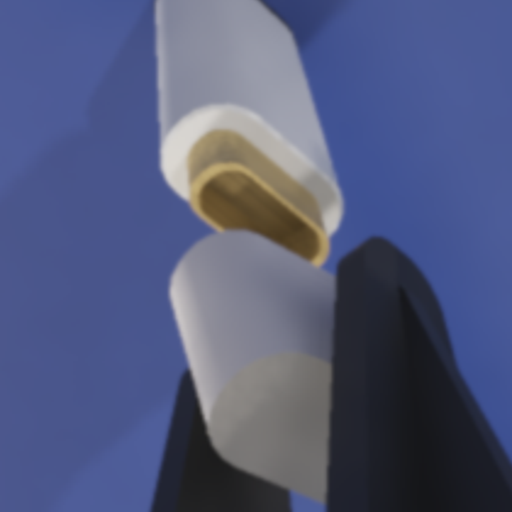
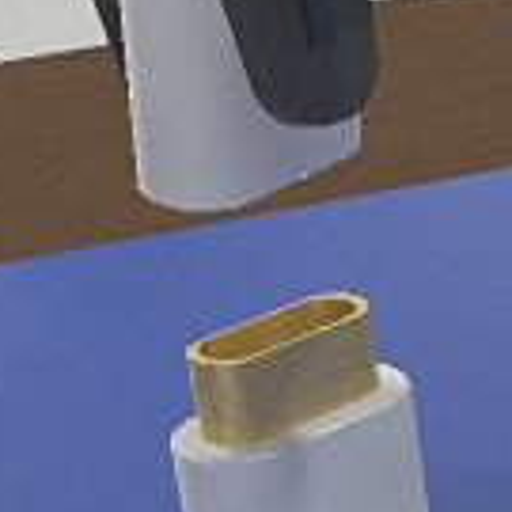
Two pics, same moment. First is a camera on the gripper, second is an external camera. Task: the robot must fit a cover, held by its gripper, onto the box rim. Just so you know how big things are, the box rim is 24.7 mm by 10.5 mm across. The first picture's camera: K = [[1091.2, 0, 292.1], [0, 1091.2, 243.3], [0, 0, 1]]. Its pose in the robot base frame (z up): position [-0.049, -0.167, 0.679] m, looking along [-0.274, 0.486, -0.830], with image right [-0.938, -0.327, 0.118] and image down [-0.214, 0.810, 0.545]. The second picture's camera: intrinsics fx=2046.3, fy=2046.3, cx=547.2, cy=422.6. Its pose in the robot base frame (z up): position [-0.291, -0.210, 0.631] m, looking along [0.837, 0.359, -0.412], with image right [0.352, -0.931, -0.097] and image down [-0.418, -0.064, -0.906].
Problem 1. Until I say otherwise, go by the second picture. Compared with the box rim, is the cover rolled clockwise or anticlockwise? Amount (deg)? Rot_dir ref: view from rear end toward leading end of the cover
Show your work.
Across its leading end, its midline runs from (159,205) to (338,125)
Matched to the box rim, that would run from (146,199) to (351,131)
So it's rolled about 9° anticlockwise
So: 9 deg anticlockwise

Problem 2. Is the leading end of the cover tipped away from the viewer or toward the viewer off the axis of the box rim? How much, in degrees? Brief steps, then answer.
If it were straight, the cover would be seen about 74° from end-on
It's seen about 66° from end-on
Its rear end leans 74 - 66 = 8° toward the viewer, so its leading end points away from the viewer
So: 8 deg away

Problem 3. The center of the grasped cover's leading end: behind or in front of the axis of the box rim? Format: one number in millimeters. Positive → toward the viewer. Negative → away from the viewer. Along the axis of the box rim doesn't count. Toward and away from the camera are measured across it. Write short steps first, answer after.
The second picture: leading end at (252,164), box rim at (278,328)
The first picture: leading end at (274,306), box rim at (261,222)
Let g be the gap along the axis, d the offset away from the second picture's camera, and s the offset to the right in the second picture
s ≈ 0.0 mm
In the second picture it looks 19.6 mm out along the axis: 0.94 g + 0.35 d = 19.6
In the first picture it looks -0.1 mm across the axis (right is positive): -1.0 d - 0.07 s = -0.1
Solving: g = 20.8 mm, d = 0.1 mm
So: -0.1

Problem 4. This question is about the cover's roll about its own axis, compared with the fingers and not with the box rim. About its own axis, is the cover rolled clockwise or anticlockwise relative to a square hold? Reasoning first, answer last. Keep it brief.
Across its leading end, its midline runs from (159,205) to (338,125)
Square in the fingers, that would run from (146,199) to (351,131)
So it's rolled about 9° anticlockwise
So: anticlockwise

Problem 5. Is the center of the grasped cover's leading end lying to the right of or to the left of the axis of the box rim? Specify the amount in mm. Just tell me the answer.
0.0 mm

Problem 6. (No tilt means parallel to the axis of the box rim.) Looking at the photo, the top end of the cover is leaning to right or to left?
right

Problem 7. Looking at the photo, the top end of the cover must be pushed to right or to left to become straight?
left
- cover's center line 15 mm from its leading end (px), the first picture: (301,366)
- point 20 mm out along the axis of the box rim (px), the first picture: (275,302)
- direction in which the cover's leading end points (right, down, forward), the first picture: [-0.23, -0.44, 0.87]
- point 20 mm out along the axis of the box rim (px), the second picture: (253,171)
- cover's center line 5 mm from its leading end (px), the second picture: (249,124)
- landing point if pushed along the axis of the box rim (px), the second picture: (279,327)
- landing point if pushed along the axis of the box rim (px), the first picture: (260,222)

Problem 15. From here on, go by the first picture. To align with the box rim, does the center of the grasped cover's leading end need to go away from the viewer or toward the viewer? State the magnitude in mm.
0.0 mm
